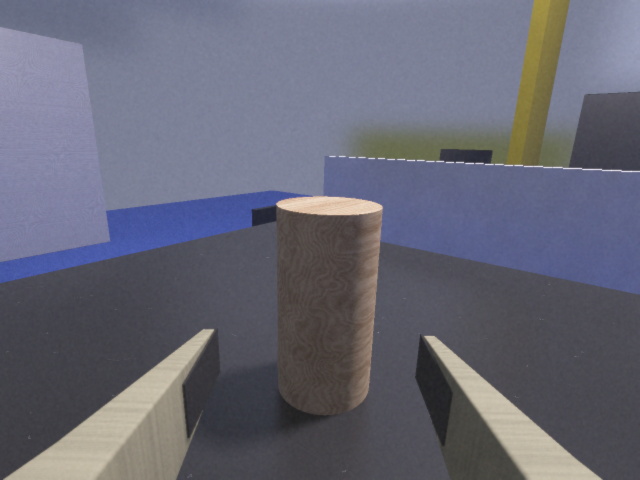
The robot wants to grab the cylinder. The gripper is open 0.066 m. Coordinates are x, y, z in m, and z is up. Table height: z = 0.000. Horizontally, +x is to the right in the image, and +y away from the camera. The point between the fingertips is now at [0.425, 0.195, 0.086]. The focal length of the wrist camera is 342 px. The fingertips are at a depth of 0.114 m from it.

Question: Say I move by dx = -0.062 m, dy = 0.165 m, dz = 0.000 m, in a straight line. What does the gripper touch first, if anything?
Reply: The cylinder

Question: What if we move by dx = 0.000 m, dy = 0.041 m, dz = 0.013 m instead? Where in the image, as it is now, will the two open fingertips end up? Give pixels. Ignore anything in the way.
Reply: [244, 269] and [394, 274]

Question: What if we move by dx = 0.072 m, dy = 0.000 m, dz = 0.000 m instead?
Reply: [434, 355] and [632, 361]

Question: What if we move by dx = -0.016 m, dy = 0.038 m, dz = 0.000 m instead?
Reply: [208, 298] and [358, 303]

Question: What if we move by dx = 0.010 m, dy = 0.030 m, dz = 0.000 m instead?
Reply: [263, 309] and [421, 314]

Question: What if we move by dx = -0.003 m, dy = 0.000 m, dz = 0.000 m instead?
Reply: [211, 349] and [409, 355]

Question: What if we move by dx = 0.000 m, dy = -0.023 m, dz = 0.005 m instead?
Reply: [192, 383] and [444, 390]

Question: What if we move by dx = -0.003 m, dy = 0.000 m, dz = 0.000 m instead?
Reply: [211, 349] and [409, 355]

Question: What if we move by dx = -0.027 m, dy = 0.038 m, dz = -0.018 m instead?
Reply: [185, 333] and [330, 338]
